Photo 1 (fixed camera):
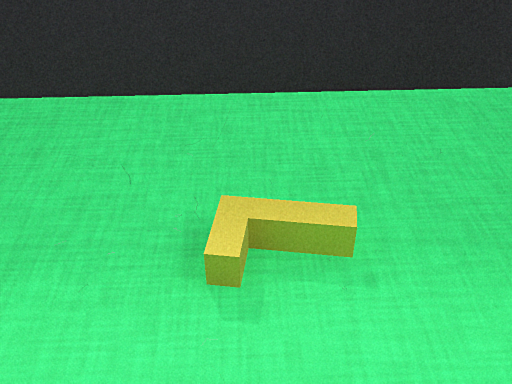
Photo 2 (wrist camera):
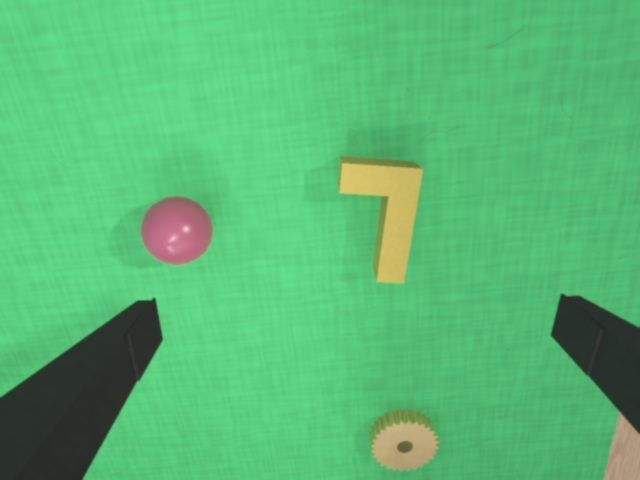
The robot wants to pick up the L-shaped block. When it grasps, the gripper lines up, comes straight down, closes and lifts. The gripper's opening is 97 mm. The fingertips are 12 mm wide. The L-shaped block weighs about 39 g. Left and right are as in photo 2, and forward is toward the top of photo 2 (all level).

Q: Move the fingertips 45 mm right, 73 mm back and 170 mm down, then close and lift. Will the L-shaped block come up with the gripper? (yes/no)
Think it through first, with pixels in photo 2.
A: Open fingertips: (325, 272) and (464, 271)
Their height above the table: 6 mm
Way in: clear.
The fingers overlap it by 17 mm from their tips.
Width at the pads: 17 mm
Once gripped, the pads press on it head-on.
Weight: about 39 g
Center of mass: (386, 209), 46 mm horizontally from the middle of where it's gripped
The pads can hold that.
Answer: yes

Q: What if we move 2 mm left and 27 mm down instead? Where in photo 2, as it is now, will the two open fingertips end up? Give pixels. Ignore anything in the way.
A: (183, 269) and (498, 266)

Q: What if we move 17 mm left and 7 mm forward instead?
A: (83, 293) and (491, 289)

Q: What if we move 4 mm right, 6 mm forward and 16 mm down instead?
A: (190, 268) and (541, 264)

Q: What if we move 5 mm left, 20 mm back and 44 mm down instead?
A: (197, 299) and (463, 296)
